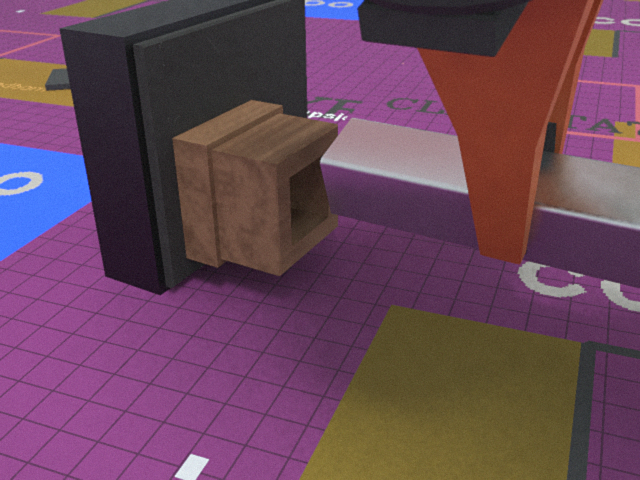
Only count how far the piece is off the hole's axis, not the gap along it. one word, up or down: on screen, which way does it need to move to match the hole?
down
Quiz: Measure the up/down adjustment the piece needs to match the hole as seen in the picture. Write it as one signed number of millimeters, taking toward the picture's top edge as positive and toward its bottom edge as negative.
-11 mm
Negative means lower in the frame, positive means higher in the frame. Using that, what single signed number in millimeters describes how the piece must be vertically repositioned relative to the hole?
-11 mm
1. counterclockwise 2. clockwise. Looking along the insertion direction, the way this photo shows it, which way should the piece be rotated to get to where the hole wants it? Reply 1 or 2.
2
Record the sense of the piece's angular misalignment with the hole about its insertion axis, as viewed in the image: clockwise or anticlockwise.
anticlockwise
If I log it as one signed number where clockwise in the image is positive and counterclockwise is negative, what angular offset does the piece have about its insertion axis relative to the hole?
-19°
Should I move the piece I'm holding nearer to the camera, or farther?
I should move it farther.
